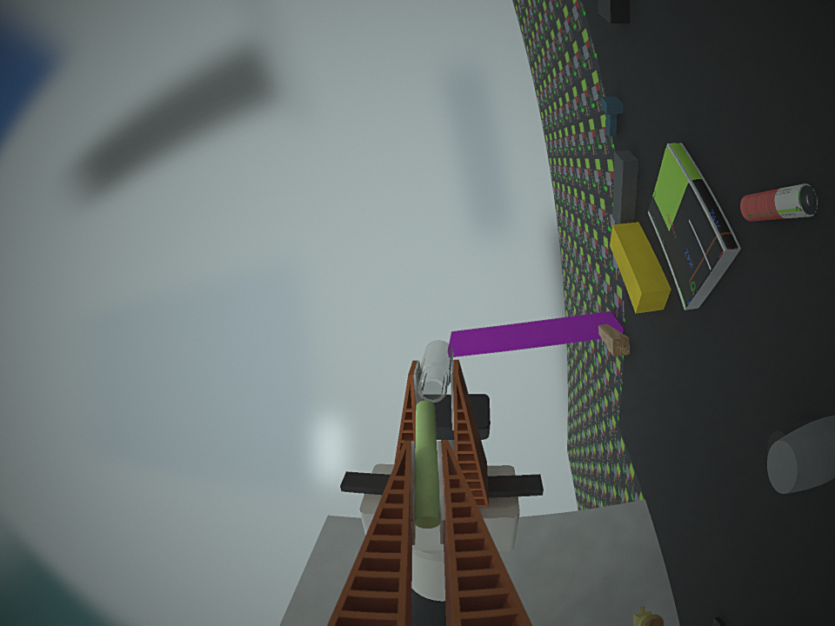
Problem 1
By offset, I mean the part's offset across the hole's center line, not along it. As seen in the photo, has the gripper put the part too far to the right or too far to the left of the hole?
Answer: It has put it too far to the left.
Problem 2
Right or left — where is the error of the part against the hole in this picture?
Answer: Left
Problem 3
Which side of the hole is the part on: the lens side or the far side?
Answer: the lens side
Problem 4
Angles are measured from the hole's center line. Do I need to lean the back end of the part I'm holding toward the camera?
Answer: Yes.
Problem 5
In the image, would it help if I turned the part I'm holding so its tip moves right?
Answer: Yes
